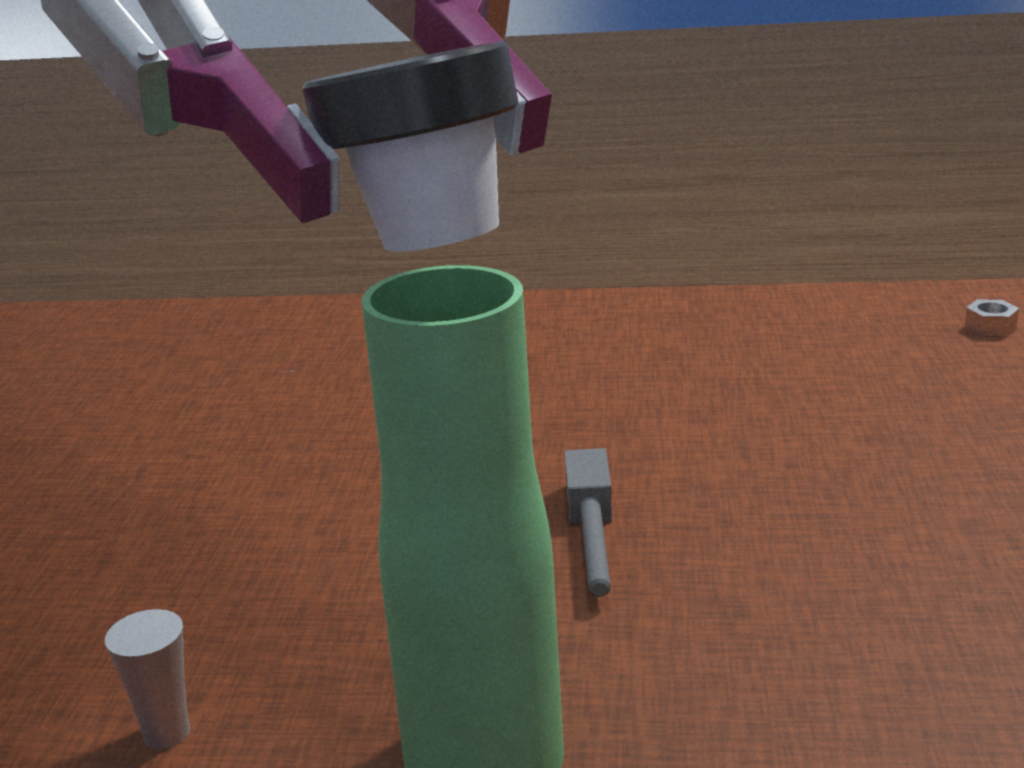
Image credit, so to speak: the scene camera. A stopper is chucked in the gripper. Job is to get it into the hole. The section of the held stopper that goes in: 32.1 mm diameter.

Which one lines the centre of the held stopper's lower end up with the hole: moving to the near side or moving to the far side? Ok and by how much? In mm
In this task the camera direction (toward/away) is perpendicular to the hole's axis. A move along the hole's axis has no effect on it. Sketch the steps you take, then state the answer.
Lower end at (441, 235), hole at (442, 293)
Gap along the axis ≈ 12.2 mm
Pushed straight in, it lands at (446, 287)
Its miss has a component of 6.3 px to the far side
Scale that way ≈ 1.6 px/mm
Offset = 6.3 / 1.6 = 3.9 mm
=> Near side, 3.9 mm
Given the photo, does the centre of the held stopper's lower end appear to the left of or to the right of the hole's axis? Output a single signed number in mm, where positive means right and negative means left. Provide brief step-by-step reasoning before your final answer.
Lower end at (441, 235), hole at (442, 293)
Gap along the axis ≈ 12.2 mm
Pushed straight in, it lands at (446, 287)
Its miss has a component of 4.7 px right
Scale that way ≈ 4.45 px/mm
Offset = 4.7 / 4.45 = 1.1 mm
=> +1.1
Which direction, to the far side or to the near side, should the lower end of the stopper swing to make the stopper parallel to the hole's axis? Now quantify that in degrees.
Far side, 9°
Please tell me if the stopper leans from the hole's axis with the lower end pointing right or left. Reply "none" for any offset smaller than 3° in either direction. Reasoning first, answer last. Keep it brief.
Lower end at (441, 235)
30 mm back along its center line: (412, 100)
If it were straight, that would be at (429, 101)
The difference has a component of 17.5 px left
At about 4.68 px/mm, that's 17.5 / 4.68 = 3.7 mm
Its back end leans asin(3.7 / 30) = 7° that way, so its lower end points right
=> Right
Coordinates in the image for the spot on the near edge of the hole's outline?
(444, 321)
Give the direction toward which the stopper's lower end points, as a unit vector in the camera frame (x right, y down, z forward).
[0.20, 0.94, 0.27]
